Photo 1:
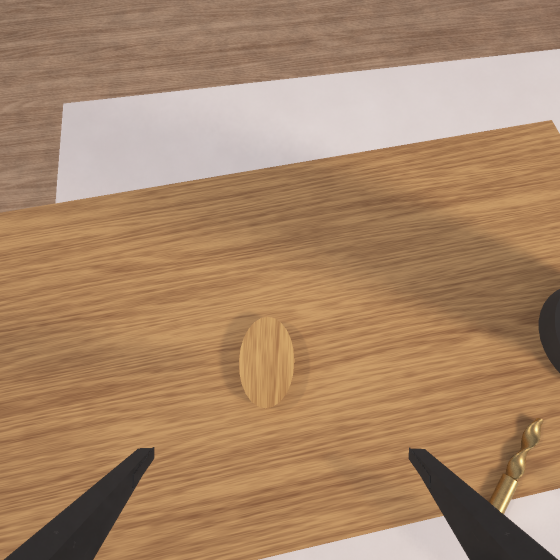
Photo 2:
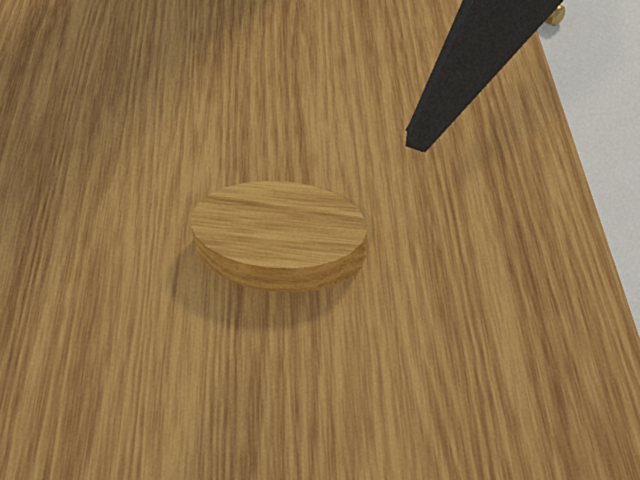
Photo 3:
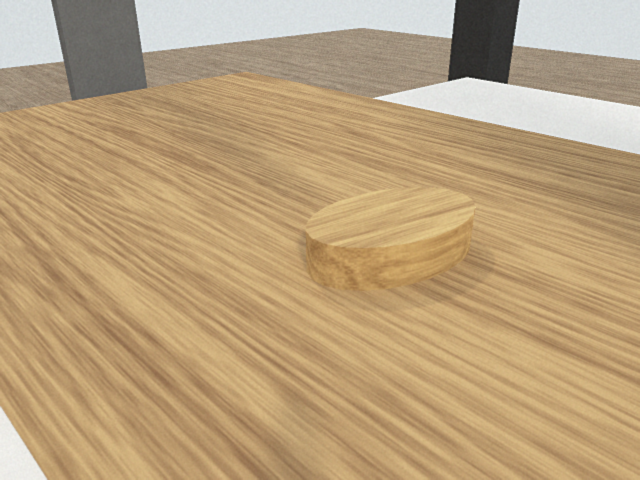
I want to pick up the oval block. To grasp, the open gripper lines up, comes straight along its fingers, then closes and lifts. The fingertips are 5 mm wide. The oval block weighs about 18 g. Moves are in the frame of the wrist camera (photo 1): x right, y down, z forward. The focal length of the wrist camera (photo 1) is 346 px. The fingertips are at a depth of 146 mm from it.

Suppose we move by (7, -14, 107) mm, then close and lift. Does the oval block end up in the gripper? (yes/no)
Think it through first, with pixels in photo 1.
Open fingertips: (217, 360) and (364, 360)
Their height above the table: 11 mm
Way in: clear.
The fingers overlap it by 5 mm from their tips.
Width at the pads: 39 mm
Once gripped, the pads press on it head-on.
Weight: about 18 g
Center of mass: (267, 361)
The pads can hold that.
Answer: yes
